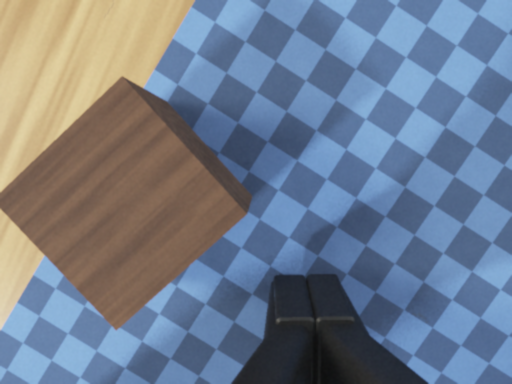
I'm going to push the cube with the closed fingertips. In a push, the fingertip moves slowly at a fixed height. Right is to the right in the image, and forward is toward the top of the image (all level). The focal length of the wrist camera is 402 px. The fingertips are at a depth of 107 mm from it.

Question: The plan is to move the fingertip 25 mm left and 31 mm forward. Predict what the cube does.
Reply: It slides, and turns counterclockwise by about 30° (seen from above).

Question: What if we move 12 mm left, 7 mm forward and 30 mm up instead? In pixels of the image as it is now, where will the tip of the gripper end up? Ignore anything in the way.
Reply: [258, 345]
